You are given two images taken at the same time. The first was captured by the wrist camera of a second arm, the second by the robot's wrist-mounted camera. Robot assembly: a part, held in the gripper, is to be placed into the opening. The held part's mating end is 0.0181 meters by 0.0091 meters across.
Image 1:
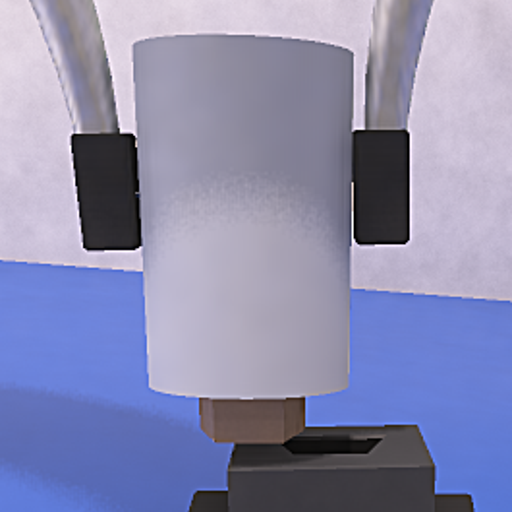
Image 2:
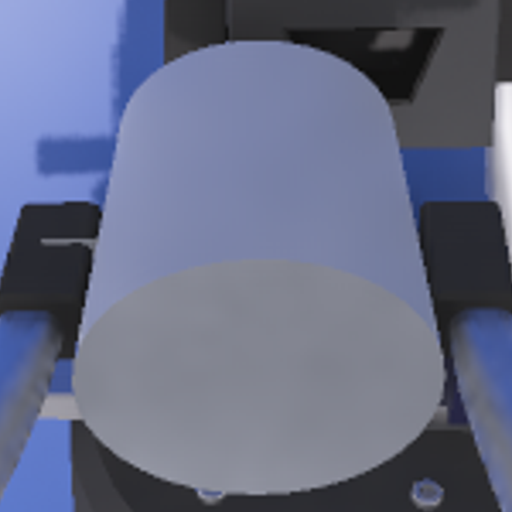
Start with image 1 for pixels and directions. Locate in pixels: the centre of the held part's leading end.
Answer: (251, 436)

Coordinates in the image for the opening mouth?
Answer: (330, 444)

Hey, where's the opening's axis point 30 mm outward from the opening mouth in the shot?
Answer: (327, 269)

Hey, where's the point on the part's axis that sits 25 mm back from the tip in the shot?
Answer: (248, 285)

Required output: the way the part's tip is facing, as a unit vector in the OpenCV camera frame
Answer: [-0.02, 0.97, 0.24]

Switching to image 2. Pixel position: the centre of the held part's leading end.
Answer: (257, 105)

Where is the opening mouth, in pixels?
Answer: (363, 67)

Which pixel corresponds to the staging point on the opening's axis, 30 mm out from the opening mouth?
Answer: (375, 188)

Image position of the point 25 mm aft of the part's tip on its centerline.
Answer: (257, 198)

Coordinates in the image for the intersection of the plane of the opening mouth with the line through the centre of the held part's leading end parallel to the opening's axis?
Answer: (257, 94)

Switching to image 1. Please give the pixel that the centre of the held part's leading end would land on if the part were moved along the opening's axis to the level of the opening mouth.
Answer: (251, 452)

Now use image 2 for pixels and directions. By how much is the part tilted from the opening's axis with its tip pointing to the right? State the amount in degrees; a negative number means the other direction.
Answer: -1

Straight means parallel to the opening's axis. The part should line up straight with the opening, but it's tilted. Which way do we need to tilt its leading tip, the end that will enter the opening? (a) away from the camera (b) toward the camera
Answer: b

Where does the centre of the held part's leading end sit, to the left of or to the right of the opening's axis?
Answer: left

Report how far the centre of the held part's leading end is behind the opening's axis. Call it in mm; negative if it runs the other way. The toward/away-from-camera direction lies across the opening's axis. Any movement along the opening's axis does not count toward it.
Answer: 3.4

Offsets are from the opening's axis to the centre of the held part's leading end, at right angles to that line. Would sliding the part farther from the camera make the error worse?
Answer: Yes

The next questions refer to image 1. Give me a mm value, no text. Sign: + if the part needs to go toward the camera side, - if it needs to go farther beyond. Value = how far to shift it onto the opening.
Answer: -3.4

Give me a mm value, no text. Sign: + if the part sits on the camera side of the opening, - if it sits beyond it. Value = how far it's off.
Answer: 3.4

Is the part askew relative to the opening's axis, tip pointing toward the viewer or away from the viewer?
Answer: toward
